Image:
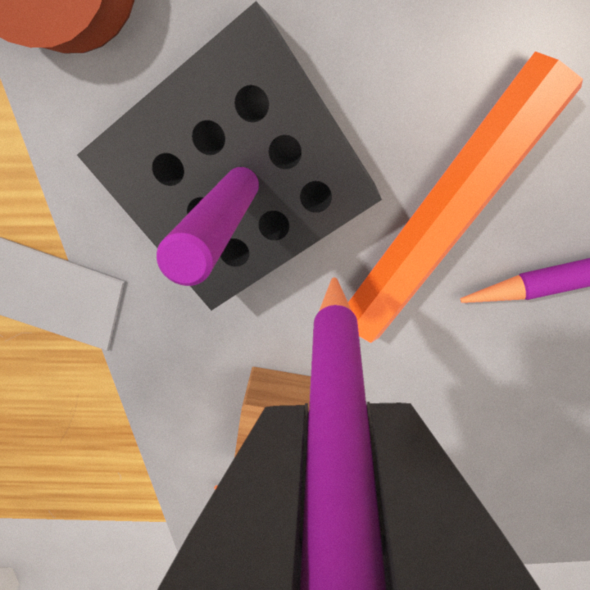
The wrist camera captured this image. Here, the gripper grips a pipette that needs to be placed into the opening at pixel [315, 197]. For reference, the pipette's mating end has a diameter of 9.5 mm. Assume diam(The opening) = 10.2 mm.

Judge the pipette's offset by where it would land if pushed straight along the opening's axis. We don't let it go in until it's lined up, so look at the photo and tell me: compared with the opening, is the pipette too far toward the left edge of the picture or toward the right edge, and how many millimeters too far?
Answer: Toward the right edge, 5.8 mm

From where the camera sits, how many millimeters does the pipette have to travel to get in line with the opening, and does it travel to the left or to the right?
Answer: 5.8 mm, to the left

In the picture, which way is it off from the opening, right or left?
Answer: right

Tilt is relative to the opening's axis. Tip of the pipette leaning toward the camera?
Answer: Yes

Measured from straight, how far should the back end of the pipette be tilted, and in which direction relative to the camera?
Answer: 3°, toward the camera

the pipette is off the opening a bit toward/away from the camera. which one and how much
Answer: away, 17.4 mm

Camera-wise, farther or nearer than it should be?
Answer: Farther

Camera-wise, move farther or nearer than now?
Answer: Nearer
